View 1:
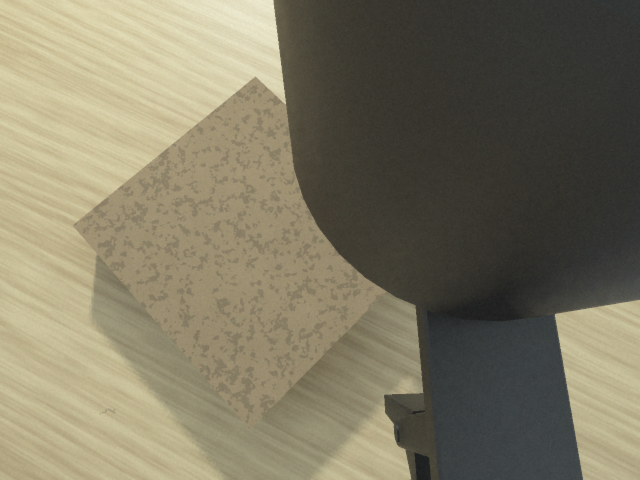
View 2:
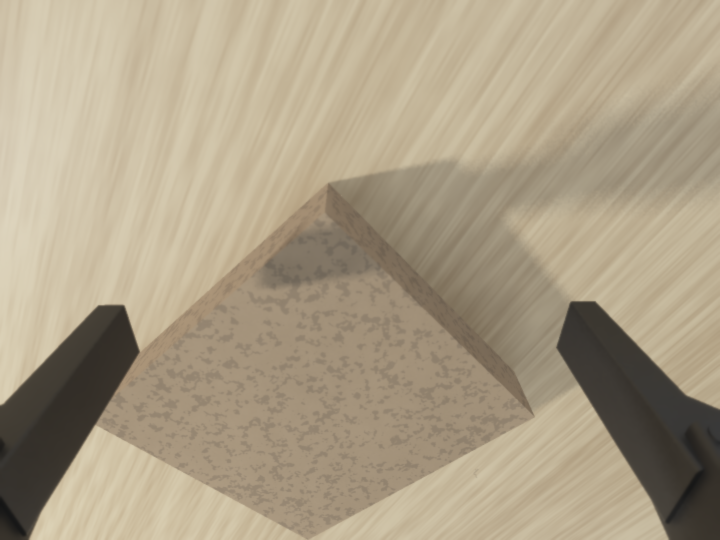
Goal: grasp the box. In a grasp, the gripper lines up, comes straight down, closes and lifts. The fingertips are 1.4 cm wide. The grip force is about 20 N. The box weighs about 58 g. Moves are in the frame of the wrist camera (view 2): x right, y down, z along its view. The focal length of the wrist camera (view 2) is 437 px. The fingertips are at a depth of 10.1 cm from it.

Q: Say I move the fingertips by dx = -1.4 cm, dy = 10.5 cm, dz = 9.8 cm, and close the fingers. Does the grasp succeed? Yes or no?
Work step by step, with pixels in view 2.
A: Open fingertips: (215, 531) and (432, 527)
Their height above the table: 1.0 cm
Way in: clear.
Between the pads: nothing. They close 0.7 cm to the side of it.
Answer: No

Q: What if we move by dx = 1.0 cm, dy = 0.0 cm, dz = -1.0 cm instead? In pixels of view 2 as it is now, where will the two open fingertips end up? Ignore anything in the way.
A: (154, 336) and (631, 331)

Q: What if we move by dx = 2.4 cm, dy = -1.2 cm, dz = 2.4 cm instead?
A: (260, 275) and (606, 273)
